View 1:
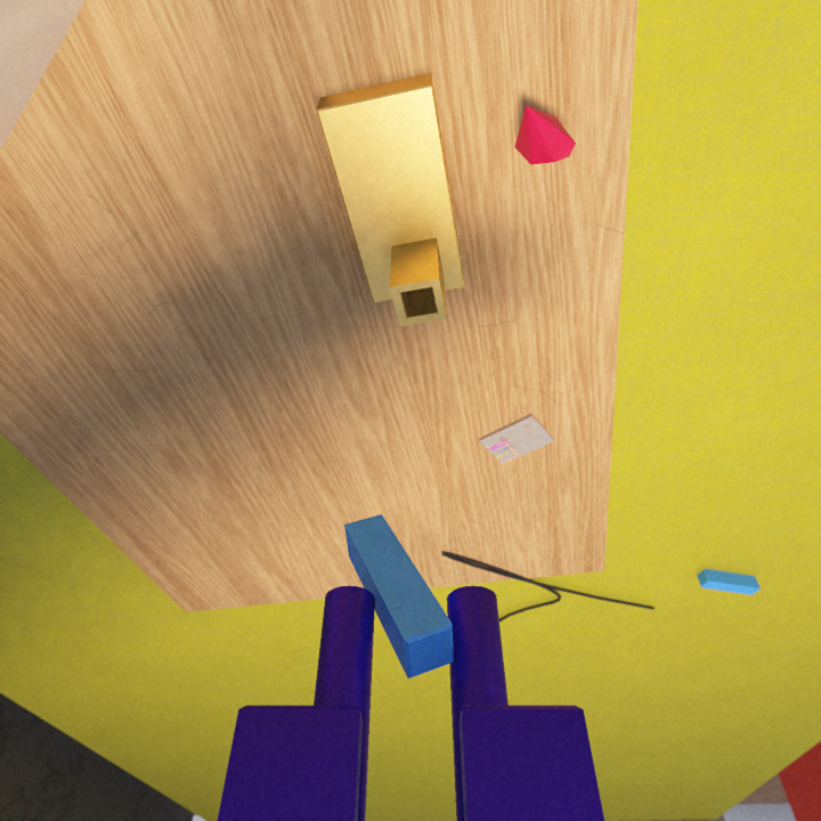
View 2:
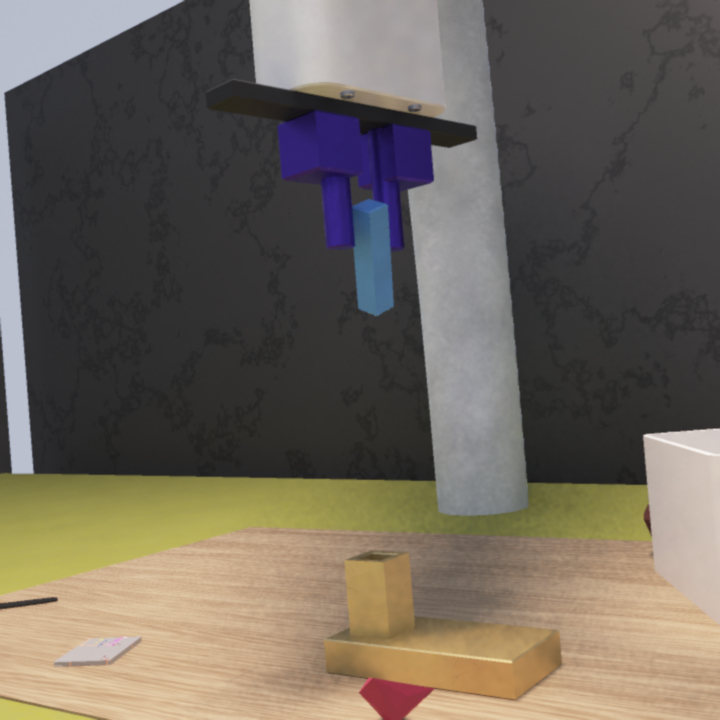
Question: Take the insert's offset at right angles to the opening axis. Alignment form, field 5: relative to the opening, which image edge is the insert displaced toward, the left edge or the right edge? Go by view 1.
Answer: Left edge

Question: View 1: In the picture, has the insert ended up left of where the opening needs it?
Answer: Yes

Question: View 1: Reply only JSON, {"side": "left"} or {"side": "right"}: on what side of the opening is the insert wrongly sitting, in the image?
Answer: {"side": "left"}

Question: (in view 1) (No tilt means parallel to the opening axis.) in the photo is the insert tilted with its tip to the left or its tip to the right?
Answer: left

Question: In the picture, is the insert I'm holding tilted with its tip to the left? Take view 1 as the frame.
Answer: Yes

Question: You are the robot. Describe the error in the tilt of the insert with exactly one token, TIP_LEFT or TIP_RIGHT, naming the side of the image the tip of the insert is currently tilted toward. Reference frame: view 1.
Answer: TIP_LEFT

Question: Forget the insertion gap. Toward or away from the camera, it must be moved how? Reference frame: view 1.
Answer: Toward the camera

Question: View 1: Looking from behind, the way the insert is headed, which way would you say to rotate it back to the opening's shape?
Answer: Counterclockwise.

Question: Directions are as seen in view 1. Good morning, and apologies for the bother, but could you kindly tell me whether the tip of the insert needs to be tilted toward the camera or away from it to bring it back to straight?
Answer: Toward
